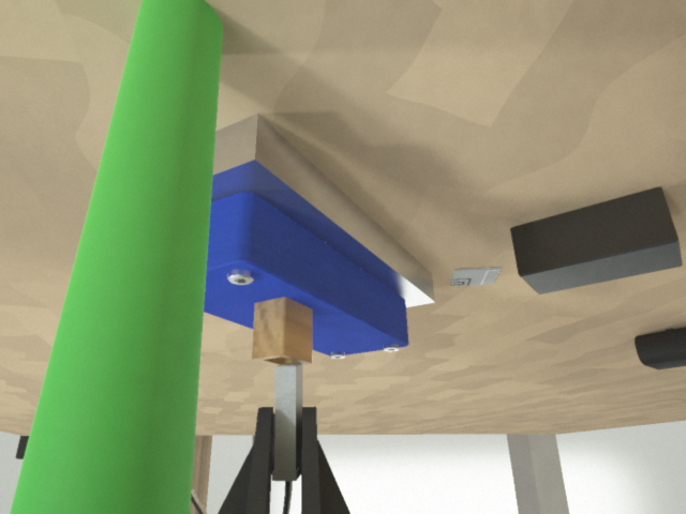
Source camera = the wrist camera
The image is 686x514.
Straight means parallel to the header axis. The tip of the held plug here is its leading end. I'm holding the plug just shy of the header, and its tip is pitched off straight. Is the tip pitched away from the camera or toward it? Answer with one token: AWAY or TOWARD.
TOWARD
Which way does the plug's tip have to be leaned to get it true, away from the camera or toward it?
Away
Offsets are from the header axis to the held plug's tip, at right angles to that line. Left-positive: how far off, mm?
-2 mm
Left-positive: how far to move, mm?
2 mm
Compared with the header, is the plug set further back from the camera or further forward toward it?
Further forward
